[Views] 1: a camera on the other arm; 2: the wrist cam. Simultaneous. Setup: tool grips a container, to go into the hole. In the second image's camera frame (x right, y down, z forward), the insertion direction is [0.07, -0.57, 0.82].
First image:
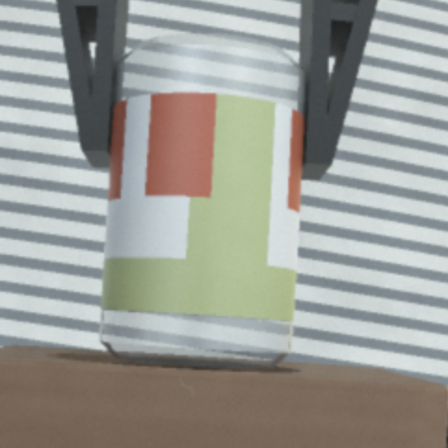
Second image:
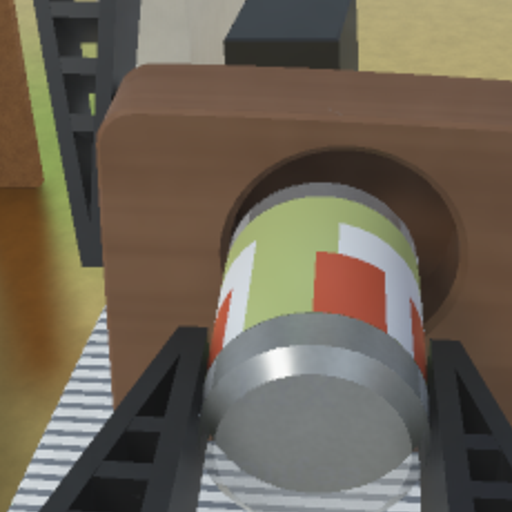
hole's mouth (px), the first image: (172, 362)
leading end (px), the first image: (194, 362)
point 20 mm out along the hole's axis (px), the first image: (182, 201)
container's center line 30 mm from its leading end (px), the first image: (208, 123)
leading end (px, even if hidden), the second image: (322, 259)
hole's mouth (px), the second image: (344, 259)
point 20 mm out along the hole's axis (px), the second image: (342, 347)
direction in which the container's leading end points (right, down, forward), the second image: [0.07, -0.57, 0.82]
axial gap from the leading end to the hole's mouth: 0.2 mm
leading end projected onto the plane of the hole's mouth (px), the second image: (322, 258)
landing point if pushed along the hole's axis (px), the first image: (194, 363)

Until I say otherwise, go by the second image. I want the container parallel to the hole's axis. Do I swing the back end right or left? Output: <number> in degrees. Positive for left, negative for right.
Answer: 0.0

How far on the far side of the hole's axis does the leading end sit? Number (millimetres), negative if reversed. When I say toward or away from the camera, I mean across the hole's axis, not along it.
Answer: 0.0
